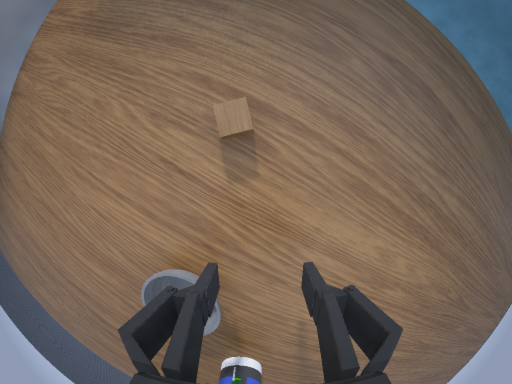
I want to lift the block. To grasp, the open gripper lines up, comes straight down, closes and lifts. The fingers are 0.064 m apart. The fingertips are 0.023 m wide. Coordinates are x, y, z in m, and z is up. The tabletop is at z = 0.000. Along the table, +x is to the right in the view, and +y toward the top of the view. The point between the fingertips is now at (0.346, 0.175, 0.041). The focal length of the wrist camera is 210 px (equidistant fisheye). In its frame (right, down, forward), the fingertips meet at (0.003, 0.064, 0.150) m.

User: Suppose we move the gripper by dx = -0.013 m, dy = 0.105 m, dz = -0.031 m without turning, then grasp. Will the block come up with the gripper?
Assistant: Yes.
